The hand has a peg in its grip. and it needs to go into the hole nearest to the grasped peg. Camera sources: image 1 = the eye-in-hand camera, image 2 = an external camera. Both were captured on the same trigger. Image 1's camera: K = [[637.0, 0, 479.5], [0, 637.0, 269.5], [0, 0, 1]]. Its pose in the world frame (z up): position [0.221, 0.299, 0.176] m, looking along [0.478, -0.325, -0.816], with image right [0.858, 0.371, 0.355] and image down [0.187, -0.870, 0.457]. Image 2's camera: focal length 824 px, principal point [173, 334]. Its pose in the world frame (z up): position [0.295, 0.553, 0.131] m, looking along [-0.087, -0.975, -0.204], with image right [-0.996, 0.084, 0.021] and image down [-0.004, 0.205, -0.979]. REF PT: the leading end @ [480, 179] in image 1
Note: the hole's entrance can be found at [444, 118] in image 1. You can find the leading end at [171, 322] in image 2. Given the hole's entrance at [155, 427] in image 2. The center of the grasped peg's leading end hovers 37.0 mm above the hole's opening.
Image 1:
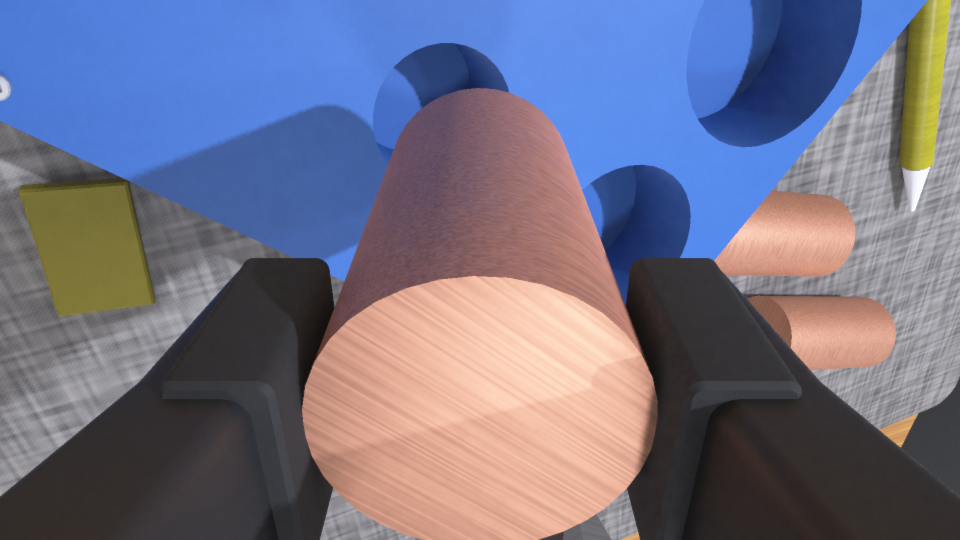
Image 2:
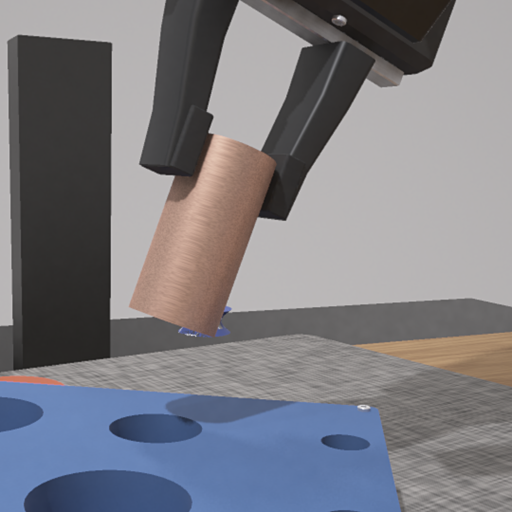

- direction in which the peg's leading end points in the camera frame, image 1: [0.00, -0.48, 0.88]
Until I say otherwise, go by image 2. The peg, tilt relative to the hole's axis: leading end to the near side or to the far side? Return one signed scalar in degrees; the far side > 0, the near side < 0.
-9.7
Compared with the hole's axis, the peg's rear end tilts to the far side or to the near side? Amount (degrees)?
9.7° to the far side
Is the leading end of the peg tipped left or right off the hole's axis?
left
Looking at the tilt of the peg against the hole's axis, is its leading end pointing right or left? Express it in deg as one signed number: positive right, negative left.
-18.5
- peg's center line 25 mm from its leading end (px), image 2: [196, 253]
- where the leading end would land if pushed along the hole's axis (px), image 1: [420, 122]
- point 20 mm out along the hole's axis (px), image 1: [475, 145]
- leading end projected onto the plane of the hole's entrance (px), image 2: [169, 425]
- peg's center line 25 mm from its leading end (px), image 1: [480, 243]
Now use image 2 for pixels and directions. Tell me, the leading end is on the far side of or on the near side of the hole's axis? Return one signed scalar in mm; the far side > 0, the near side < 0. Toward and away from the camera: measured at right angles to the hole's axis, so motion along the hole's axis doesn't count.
2.8
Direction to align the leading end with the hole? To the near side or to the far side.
near side
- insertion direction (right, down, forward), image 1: [-0.35, -0.46, 0.82]
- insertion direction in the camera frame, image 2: [-0.02, 0.98, 0.20]
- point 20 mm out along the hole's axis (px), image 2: [156, 372]
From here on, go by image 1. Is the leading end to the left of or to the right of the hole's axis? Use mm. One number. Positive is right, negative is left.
-5.6
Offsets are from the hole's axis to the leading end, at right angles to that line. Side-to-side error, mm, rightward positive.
-5.6 mm
